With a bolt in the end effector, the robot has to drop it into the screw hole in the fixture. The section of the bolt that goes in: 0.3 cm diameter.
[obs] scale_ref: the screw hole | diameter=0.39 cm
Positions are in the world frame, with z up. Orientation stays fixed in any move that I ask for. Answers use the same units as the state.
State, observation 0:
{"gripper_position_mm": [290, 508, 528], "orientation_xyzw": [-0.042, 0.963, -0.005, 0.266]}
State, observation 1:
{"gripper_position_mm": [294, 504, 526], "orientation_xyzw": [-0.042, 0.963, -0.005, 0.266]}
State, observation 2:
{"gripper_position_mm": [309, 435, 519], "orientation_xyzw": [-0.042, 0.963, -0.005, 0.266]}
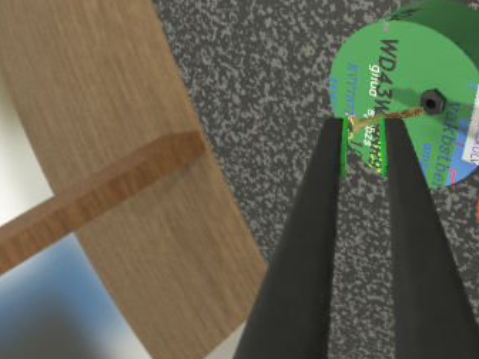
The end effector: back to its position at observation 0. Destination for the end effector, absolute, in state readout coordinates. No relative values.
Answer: [290, 508, 528]

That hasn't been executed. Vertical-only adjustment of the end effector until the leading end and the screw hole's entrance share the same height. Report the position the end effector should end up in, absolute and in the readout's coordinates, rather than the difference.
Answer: [309, 435, 513]

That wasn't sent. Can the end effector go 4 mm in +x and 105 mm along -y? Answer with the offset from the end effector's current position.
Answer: [4, -105, 0]

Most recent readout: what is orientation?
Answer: [-0.042, 0.963, -0.005, 0.266]
